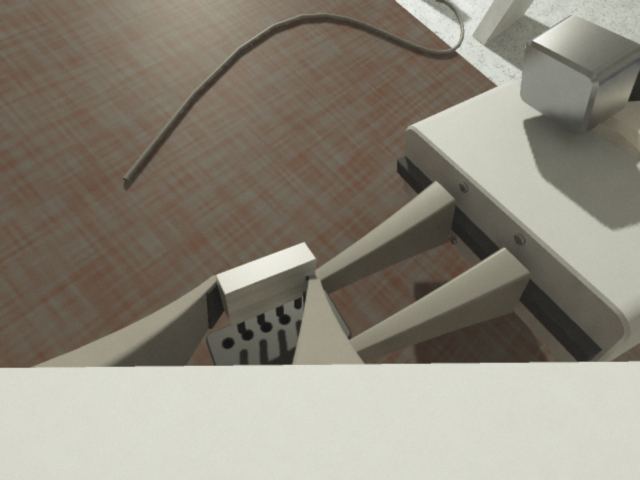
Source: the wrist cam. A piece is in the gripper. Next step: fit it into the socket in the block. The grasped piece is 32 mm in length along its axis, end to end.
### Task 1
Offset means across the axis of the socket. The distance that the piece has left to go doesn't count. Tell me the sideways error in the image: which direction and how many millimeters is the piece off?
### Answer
Right, 6 mm
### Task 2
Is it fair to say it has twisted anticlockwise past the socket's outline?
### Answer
Yes
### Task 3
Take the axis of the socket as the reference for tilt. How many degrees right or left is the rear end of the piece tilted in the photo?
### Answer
3° right.
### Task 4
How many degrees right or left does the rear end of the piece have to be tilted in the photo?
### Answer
3° left.
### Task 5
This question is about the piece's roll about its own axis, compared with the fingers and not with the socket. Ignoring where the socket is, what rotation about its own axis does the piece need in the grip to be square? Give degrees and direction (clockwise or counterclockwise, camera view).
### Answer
29° clockwise
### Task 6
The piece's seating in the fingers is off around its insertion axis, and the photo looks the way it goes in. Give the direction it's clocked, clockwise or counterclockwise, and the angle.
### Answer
counterclockwise, 29°
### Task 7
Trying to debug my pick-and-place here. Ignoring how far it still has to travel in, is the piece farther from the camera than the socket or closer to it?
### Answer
Farther
